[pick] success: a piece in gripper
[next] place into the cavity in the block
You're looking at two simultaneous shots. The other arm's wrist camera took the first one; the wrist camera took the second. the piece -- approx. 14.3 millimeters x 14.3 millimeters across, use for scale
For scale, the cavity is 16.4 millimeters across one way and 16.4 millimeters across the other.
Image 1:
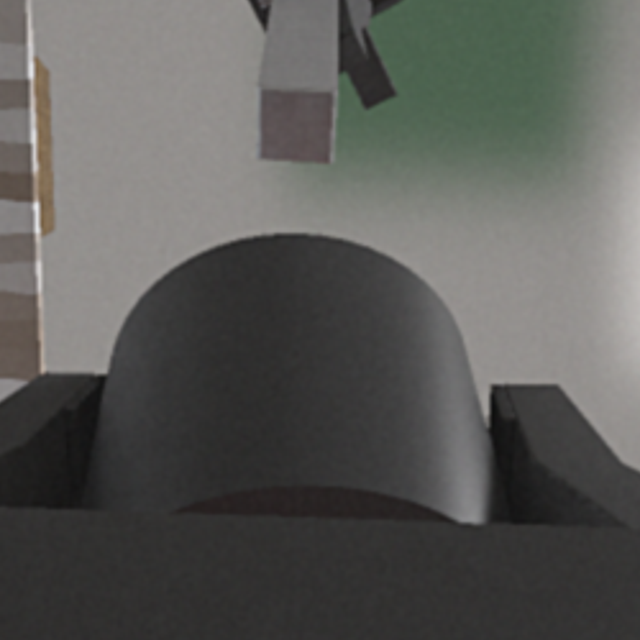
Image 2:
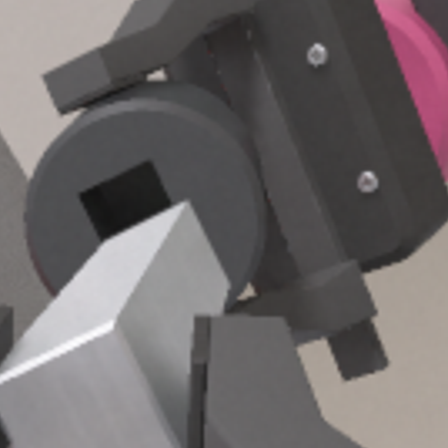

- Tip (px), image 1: (296, 126)
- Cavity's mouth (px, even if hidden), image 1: (311, 391)
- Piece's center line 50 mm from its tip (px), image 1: (303, 37)
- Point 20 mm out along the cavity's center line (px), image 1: (307, 313)
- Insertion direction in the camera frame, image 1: [0.04, 0.61, -0.79]
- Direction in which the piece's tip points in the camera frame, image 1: [-0.02, 0.60, -0.80]
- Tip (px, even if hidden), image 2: (167, 261)
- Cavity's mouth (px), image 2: (131, 213)
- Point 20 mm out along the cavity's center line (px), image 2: (123, 233)
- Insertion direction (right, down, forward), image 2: [0.09, -0.28, 0.96]
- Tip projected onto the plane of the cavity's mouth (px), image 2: (184, 192)
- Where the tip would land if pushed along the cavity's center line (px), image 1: (308, 322)

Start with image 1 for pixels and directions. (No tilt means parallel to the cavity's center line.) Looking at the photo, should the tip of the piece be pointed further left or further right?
It should be pointed further right.

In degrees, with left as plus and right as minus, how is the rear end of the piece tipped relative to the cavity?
-3°

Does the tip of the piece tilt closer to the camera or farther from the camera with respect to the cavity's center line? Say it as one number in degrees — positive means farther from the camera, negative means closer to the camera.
-1

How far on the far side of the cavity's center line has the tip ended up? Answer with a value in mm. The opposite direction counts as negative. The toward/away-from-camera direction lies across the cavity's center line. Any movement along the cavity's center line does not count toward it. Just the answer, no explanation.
-11

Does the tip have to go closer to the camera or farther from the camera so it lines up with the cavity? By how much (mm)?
Farther, 11 mm

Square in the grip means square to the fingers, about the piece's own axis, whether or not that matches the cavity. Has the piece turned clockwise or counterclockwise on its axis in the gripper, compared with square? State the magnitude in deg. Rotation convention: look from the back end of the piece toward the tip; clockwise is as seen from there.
Counterclockwise, 29°

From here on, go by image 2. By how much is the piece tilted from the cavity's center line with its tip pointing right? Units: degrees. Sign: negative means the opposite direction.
2

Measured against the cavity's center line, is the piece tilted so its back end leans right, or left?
Left
